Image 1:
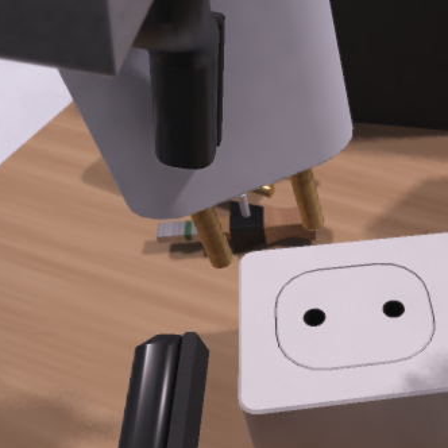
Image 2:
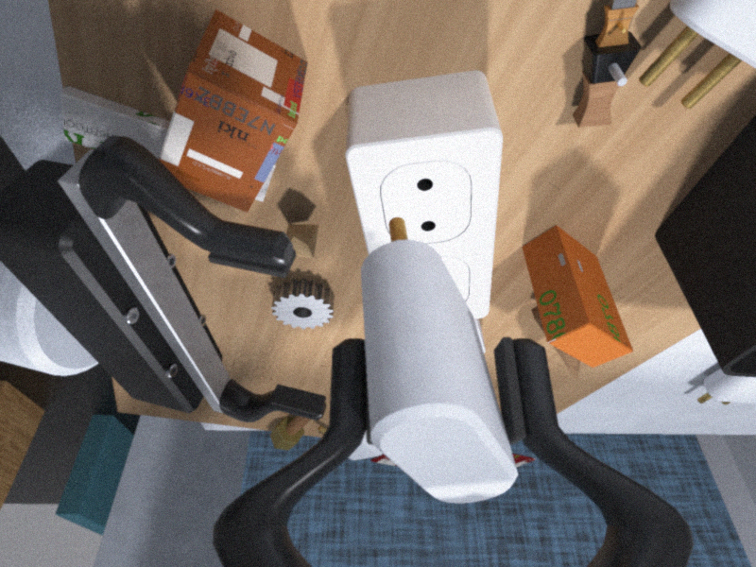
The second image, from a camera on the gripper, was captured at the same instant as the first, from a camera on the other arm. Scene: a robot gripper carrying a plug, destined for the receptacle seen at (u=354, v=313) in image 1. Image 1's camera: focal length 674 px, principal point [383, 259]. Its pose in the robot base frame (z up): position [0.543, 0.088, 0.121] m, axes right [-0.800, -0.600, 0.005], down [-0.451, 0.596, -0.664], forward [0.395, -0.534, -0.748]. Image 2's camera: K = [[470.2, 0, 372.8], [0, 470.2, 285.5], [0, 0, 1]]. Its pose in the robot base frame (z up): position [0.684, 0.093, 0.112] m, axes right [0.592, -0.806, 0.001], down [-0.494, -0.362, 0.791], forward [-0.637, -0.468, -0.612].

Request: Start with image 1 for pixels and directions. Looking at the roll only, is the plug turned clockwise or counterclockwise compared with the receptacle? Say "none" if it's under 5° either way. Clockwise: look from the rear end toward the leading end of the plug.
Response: counterclockwise
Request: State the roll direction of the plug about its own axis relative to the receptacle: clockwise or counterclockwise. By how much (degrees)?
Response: 18° counterclockwise
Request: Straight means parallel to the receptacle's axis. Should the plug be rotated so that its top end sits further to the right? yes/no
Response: yes
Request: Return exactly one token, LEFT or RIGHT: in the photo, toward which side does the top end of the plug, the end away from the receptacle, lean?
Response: LEFT
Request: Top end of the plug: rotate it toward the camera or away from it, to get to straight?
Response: Toward
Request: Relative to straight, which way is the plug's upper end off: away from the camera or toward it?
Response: Its upper end is off away from the camera.
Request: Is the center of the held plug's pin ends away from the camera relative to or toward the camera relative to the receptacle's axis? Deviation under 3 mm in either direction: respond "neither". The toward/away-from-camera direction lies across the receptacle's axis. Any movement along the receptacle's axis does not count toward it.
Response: toward
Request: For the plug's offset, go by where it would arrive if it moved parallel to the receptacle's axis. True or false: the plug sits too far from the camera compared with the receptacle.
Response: False
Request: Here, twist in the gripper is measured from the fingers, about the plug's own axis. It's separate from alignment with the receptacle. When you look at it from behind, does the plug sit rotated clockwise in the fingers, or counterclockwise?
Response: counterclockwise
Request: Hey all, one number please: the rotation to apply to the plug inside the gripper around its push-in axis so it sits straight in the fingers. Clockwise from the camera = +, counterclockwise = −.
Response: 27°
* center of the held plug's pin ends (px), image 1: [269, 243]
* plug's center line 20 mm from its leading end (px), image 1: [241, 160]
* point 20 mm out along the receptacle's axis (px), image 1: [351, 257]
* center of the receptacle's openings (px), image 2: [426, 206]
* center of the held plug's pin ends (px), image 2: [411, 246]
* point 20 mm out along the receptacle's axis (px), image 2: [431, 250]
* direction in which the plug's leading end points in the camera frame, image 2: [-0.06, -0.70, 0.71]
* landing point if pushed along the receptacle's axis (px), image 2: [406, 169]
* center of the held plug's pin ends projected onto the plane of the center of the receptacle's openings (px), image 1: [286, 339]
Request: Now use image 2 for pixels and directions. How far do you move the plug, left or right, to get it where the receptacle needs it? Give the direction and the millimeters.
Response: 6 mm right
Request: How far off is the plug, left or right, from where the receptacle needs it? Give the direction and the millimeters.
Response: 6 mm left
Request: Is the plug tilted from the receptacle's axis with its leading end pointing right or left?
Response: left
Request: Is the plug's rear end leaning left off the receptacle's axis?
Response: no
